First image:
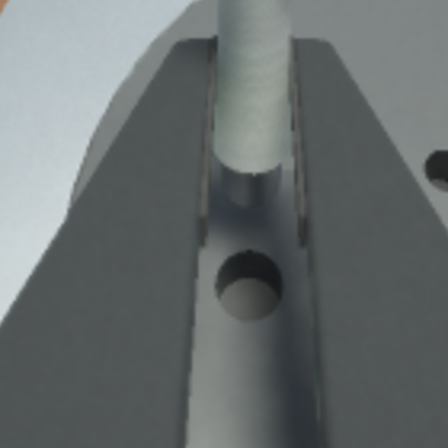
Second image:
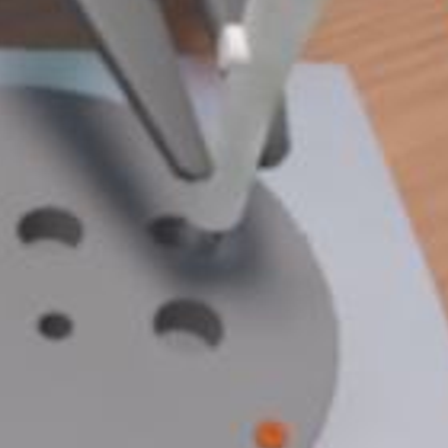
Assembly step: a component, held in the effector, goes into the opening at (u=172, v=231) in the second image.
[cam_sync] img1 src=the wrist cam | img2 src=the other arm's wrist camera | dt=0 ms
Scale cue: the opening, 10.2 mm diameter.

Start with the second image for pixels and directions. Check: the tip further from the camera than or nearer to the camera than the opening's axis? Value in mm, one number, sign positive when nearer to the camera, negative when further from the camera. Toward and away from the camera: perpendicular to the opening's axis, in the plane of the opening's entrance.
10
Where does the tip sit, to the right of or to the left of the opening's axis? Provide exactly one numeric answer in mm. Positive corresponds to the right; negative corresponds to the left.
6
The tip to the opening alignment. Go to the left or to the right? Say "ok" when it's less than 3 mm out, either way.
Left
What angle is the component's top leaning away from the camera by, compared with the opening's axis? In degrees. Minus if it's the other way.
-8
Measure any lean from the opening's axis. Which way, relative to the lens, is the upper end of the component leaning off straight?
Toward the lens
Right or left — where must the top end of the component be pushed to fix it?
It must be pushed to the left.
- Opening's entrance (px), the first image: (249, 285)
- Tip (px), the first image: (251, 182)
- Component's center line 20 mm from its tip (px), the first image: (252, 92)
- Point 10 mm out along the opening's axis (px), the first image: (248, 255)
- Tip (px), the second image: (199, 236)
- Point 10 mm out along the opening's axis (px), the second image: (179, 197)
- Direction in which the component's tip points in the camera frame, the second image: [-0.15, 0.53, 0.84]
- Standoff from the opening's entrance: 9 mm
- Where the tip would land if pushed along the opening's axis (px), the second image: (192, 269)
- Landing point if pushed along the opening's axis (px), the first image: (251, 211)
